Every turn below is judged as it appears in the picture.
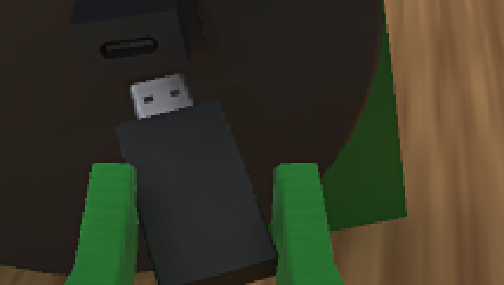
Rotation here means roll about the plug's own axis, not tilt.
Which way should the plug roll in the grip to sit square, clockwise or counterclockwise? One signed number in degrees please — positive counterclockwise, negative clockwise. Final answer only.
-5
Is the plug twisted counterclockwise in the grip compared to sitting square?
yes
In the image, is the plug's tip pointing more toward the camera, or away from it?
away
